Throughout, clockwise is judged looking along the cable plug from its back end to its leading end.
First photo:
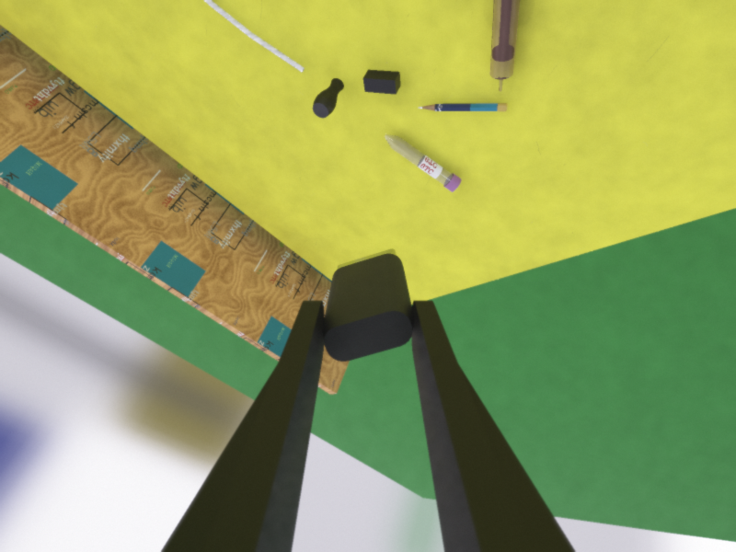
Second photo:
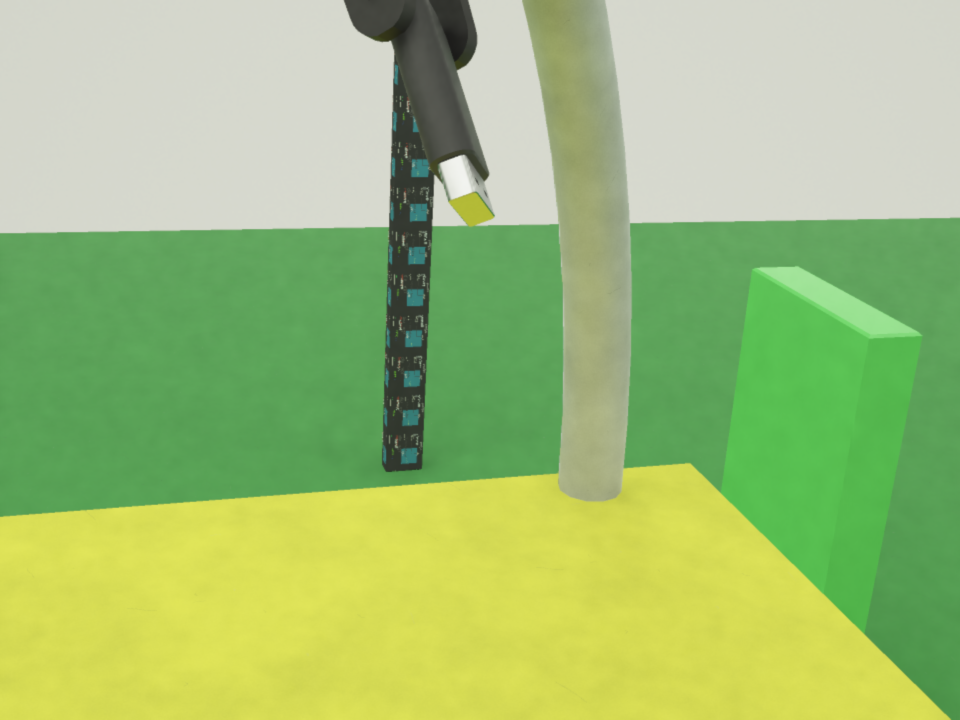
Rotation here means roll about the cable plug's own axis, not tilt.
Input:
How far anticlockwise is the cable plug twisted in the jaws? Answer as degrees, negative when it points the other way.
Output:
17.9
